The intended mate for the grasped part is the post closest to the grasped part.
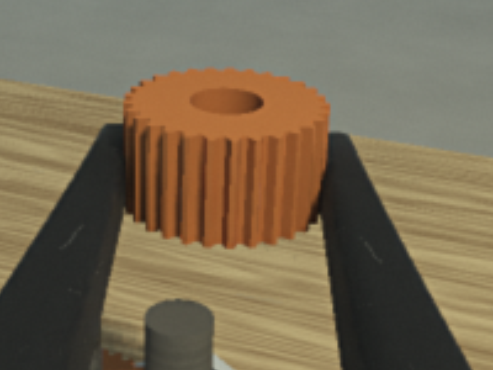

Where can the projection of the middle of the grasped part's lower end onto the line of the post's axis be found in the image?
(181, 225)

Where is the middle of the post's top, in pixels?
(179, 317)

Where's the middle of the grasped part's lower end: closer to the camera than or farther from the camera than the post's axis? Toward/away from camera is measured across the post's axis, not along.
farther

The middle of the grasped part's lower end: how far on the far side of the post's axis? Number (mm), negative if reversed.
8

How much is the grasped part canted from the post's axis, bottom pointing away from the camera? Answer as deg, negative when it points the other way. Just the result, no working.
0

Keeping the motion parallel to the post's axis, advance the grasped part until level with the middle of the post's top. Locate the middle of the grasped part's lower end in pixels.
(219, 289)

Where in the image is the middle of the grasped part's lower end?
(222, 201)

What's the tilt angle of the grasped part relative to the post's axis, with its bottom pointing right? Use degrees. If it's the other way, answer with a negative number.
0
